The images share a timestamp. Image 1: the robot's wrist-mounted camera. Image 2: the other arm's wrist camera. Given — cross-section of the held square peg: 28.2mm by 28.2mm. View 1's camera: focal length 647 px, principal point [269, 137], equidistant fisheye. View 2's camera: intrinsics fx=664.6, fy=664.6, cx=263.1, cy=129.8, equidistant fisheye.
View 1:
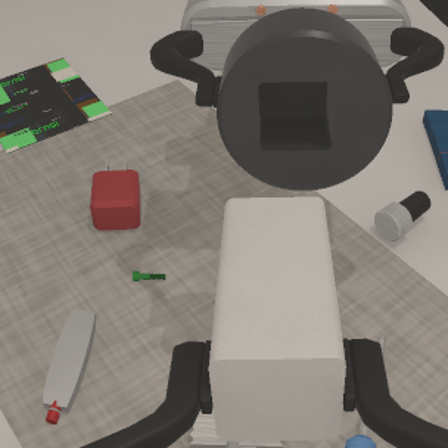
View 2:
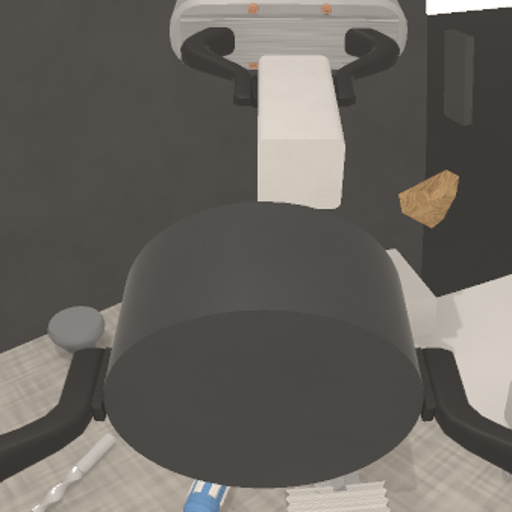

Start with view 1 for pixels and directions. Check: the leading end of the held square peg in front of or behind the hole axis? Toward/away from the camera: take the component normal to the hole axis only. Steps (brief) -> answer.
View 1: tip at [275, 238], hole at [295, 117]
View 2: tip at [300, 175], hole at [278, 304]
Let g be the gap along the axis, d the offset away from view 1's camera, and s the offset to the right in view 1
s ≈ -8.7 mm
In view 1 it looks 34.5 mm out along the axis: 0.42 g + 0.91 d + 0.04 s = 34.5
In view 2 it looks 42.0 mm out along the axis: 0.73 g - 0.68 d + 0.05 s = 42.0
Solving: g = 65.6 mm, d = 8.0 mm
=> Behind
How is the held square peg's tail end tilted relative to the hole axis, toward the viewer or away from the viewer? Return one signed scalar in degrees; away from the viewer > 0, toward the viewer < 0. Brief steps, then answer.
Tip at [275, 238]
50 mm back along its center line: [277, 363]
If it were straight, that would be at [277, 363]
The difference has a component of 0.0 px toward the viewer
At about 2.93 px/mm, that's 0.0 / 2.93 = 0.0 mm
Its tail end leans asin(0.0 / 50) = 0° that way
=> 0
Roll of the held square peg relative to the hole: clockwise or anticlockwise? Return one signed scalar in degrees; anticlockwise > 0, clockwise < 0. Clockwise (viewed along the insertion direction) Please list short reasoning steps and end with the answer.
Across its tip, its midline runs from [227, 238] to [323, 237]
Matched to the hole, that would run from [227, 238] to [323, 237]
So it's rolled about 0°
=> 0
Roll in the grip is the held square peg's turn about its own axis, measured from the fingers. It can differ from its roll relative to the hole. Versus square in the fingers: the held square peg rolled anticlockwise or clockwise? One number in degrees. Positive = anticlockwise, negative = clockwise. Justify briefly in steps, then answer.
Across its tip, its midline runs from [227, 238] to [323, 237]
Square in the fingers, that would run from [227, 238] to [323, 237]
So it's rolled about 0°
=> 0
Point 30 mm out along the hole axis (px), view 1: [299, 155]
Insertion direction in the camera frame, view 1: [0.00, -0.45, 0.89]
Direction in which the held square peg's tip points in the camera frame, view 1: [0.00, -0.45, 0.89]
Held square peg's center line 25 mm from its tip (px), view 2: [297, 135]
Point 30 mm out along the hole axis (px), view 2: [276, 226]
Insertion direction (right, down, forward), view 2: [0.00, 0.52, -0.85]
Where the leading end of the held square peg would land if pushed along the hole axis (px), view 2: [311, 326]
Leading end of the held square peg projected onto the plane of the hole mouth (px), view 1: [273, 137]
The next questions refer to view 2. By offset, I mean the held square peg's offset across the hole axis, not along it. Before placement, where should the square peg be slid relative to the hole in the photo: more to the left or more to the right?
It should be slid more to the left.
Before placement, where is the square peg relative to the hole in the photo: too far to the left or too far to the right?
It's too far to the right.
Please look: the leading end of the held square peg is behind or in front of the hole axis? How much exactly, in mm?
Behind, 8.8 mm
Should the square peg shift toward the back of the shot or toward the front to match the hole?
Toward the front
